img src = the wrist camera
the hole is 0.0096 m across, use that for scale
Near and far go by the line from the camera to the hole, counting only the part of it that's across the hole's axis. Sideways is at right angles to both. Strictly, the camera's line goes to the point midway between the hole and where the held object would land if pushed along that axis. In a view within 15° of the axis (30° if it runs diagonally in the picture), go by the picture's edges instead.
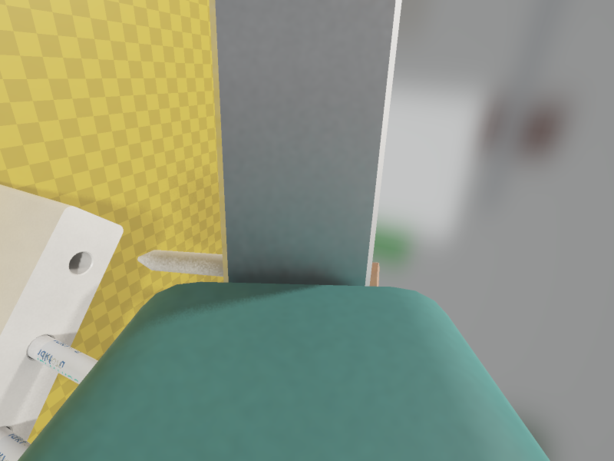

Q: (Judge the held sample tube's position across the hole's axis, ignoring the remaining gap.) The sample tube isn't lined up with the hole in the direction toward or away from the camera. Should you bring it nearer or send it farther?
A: Nearer
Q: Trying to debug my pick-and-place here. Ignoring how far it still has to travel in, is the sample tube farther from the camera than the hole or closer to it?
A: Farther
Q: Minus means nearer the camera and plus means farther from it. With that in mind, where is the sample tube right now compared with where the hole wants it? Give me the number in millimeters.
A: +12.3 mm
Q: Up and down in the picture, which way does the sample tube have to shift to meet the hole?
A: Down
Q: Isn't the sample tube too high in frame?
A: Yes
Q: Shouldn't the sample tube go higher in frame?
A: No
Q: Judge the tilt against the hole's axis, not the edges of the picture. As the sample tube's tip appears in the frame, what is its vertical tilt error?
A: Tip tilted down
